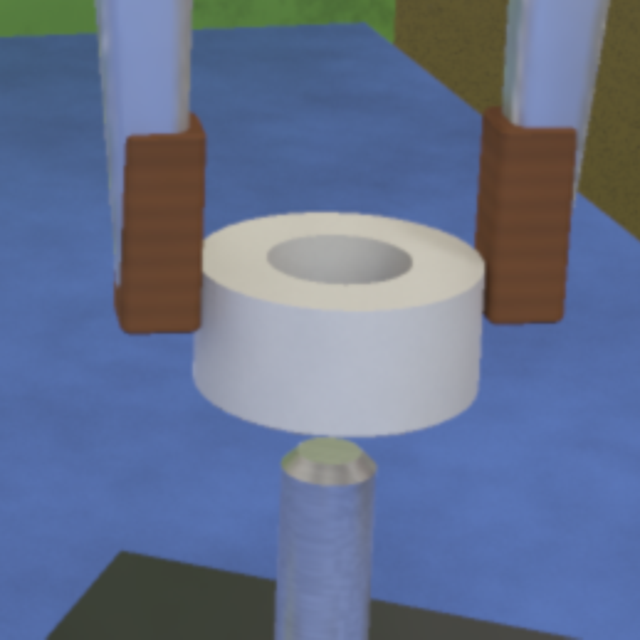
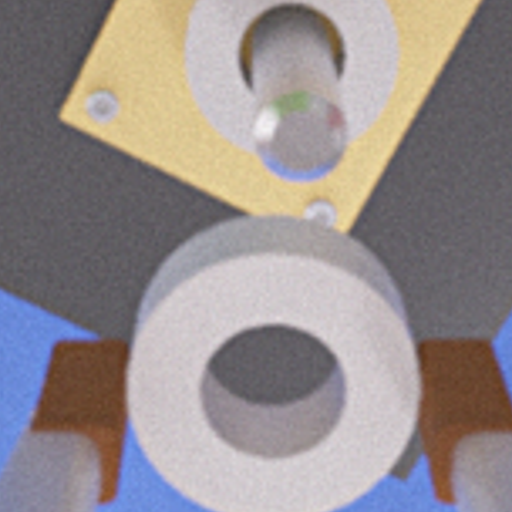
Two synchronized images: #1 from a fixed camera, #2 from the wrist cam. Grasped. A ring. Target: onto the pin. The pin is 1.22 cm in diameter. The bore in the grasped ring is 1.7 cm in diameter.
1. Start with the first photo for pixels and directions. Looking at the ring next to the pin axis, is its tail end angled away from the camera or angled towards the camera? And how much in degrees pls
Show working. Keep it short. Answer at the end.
If it were straight, the ring would be seen about 67° from end-on
It's seen about 67° from end-on
Its tail end leans 67 - 67 = 0°
=> 0°
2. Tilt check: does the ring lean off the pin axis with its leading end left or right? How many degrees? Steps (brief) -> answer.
Leading end at (335, 380)
10 mm back along its center line: (338, 300)
If it were straight, that would be at (338, 300)
The difference has a component of 0.5 px left
At about 8.63 px/mm, that's 0.5 / 8.63 = 0.1 mm
Its tail end leans asin(0.1 / 10) = 1° that way, so its leading end points right
=> 1° right
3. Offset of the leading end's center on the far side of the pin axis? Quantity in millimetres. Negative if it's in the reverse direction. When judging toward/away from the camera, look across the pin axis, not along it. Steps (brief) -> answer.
The first photo: leading end at (335, 380), pin at (329, 450)
The second photo: leading end at (271, 342), pin at (302, 141)
Let g be the gap along the axis, d the offset away from the first photo's camera, and s the offset to the right in the first photo
s ≈ 0.3 mm
In the first photo it looks 8.2 mm out along the axis: 0.91 g + 0.41 d = 8.2
In the second photo it looks 23.9 mm out along the axis: 0.27 g - 0.91 d + 0.33 s = 23.9
Solving: g = 18.3 mm, d = -20.7 mm
=> -20.7
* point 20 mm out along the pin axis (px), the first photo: (335, 303)
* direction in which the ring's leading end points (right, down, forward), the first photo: [-0.02, 0.97, 0.26]
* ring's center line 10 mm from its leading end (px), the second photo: (272, 375)
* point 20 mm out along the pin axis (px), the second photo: (307, 187)
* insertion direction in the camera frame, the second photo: [0.00, -0.38, 0.93]
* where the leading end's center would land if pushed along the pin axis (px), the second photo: (269, 290)
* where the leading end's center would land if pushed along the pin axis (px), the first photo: (328, 523)
